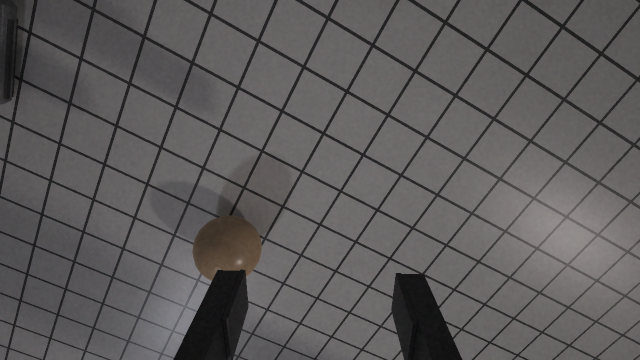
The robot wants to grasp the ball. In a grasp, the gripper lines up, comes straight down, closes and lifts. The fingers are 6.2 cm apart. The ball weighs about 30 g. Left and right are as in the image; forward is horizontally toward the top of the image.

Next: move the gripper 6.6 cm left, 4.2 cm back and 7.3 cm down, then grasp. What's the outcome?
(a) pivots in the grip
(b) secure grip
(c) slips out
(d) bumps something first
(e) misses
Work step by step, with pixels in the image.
Open fingertips: (180, 264) and (270, 266)
Their height above the table: 2.7 cm
Way in: clear.
The fingers overlap it by 1.8 cm from their tips.
Width at the pads: 4.3 cm
Once gripped, the pads press on it about 10° from head-on.
Weight: about 30 g
Center of mass: (228, 248), 1.0 cm horizontally from the middle of where it's gripped
The pads can hold that.
Answer: b
